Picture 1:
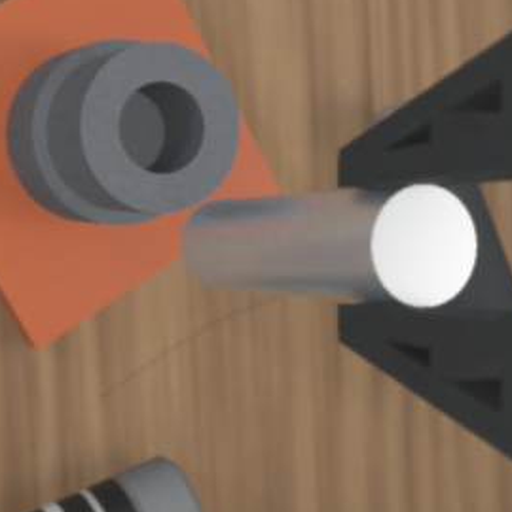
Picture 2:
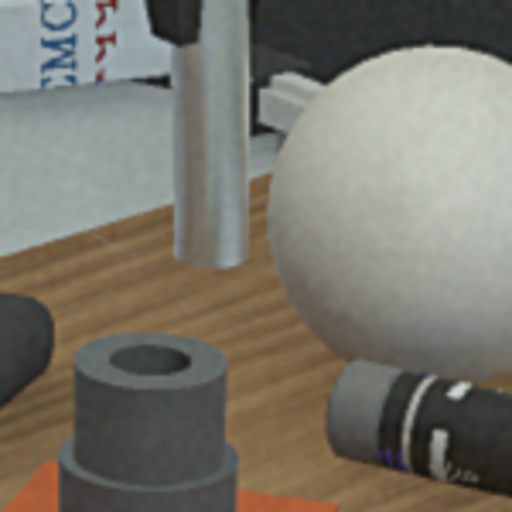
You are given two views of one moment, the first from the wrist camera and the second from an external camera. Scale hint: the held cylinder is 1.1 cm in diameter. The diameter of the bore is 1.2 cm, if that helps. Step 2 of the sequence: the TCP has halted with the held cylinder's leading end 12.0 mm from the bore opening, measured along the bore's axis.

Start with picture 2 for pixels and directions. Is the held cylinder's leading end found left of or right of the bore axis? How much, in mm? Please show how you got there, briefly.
Tip at [211, 254], bore at [150, 360]
Gap along the axis ≈ 12.0 mm
Pushed straight in, it lands at [209, 331]
Its miss has a component of 58.5 px right
Scale that way ≈ 6.86 px/mm
Offset = 58.5 / 6.86 = 8.5 mm
Final answer: Right, 8.5 mm

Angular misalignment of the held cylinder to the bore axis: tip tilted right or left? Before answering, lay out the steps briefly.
Tip at [211, 254]
30 mm back along its center line: [209, 55]
If it were straight, that would be at [217, 54]
The difference has a component of 7.6 px left
At about 7.06 px/mm, that's 7.6 / 7.06 = 1.1 mm
Its tail end leans asin(1.1 / 30) = 2° that way, so its tip points right
Final answer: Right

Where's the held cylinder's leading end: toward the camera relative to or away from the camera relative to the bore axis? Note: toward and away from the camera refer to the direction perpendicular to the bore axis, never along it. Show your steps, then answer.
Picture 2: tip at [211, 254], bore at [150, 360]
Picture 1: tip at [221, 244], bore at [162, 127]
Let g be the gap along the axis, d the offset away from picture 2's camera, and s the offset to the right in picture 2
s ≈ 8.5 mm
In picture 2 it looks 15.7 mm out along the axis: 0.93 g + 0.37 d = 15.7
In picture 1 it looks 14.9 mm across the axis (down is positive): 0.77 d + 0.63 s = 14.9
Solving: g = 11.9 mm, d = 12.4 mm
Final answer: Away

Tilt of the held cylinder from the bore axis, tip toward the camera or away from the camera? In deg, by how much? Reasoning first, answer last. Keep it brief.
If it were straight, the held cylinder would be seen about 70° from end-on
It's seen about 69° from end-on
Its tail end leans 70 - 69 = 1° toward the camera, so its tip points away from the camera
Final answer: Away, 1°

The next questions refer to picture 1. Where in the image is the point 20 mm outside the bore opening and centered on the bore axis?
[227, 120]

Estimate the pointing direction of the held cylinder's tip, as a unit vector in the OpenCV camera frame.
[-0.37, 0.00, 0.93]

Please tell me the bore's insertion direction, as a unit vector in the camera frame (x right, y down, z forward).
[-0.36, -0.05, 0.93]

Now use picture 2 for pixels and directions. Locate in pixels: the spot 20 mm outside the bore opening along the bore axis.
[153, 228]

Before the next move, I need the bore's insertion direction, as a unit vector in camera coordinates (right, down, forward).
[-0.07, 0.87, 0.48]

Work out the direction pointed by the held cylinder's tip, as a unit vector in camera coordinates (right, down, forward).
[-0.04, 0.86, 0.51]

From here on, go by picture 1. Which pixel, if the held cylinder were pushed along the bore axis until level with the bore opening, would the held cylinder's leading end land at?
[183, 240]
